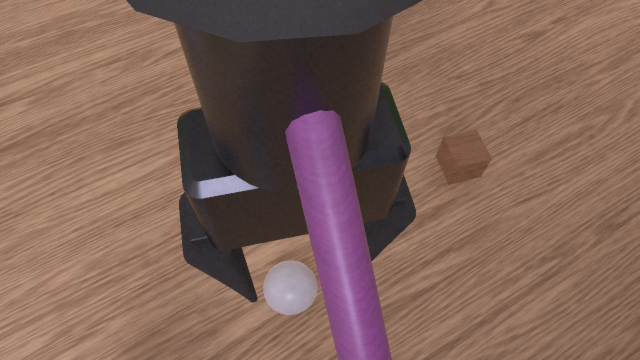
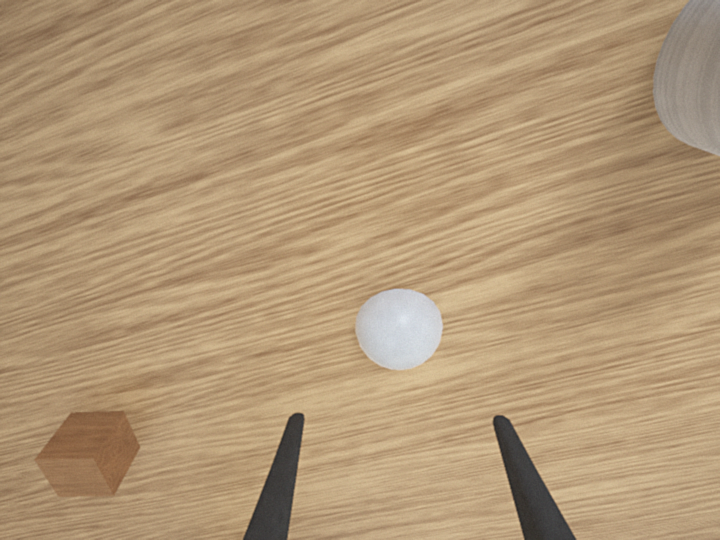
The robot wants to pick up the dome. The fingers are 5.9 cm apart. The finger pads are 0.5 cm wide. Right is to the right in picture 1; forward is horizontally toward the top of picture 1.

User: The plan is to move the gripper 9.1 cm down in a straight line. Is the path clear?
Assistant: No.
